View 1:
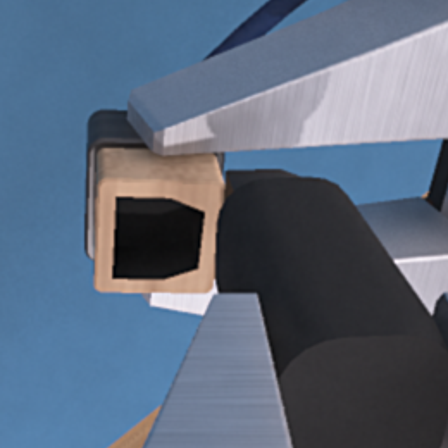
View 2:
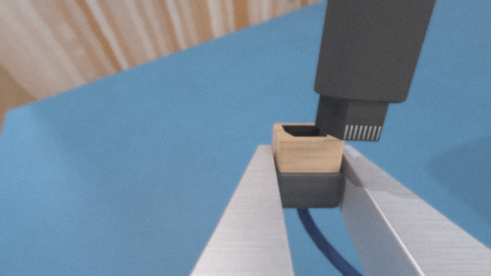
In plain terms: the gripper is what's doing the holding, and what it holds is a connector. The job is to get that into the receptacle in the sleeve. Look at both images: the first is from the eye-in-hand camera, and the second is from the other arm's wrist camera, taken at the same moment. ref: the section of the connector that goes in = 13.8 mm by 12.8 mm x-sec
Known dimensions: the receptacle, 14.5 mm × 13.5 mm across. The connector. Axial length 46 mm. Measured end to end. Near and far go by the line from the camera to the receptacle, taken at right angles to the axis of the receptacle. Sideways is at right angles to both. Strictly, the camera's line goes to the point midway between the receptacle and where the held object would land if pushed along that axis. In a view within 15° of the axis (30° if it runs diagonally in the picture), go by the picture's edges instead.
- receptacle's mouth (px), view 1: (158, 240)
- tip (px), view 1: (267, 212)
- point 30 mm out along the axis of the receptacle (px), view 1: (176, 366)
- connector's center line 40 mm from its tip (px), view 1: (344, 381)
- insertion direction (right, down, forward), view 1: [-0.06, -0.54, 0.84]
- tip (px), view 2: (347, 133)
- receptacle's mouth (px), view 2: (305, 130)
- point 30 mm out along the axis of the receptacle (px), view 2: (314, 34)
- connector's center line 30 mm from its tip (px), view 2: (374, 9)
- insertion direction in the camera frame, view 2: [0.00, 0.94, 0.33]
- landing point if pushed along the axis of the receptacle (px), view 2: (345, 146)
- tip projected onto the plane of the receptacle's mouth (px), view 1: (261, 199)

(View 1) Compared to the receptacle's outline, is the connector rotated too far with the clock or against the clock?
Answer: against

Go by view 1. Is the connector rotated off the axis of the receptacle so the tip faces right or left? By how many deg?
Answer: left, 1.1 degrees

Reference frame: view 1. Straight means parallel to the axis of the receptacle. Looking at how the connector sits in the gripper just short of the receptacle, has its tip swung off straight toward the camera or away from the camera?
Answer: Its tip has swung 3.2° away from the camera.

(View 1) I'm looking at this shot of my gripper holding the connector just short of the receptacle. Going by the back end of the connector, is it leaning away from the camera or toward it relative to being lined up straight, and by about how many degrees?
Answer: Toward the camera, 3.2°

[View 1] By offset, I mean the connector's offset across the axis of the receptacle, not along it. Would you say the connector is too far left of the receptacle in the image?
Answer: No

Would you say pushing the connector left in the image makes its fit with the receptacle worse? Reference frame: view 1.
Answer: No

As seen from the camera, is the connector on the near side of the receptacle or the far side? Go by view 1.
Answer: near

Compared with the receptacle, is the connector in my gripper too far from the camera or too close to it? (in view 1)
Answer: It's too close to the camera.

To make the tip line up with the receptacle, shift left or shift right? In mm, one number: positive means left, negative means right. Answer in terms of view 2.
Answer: 12.1
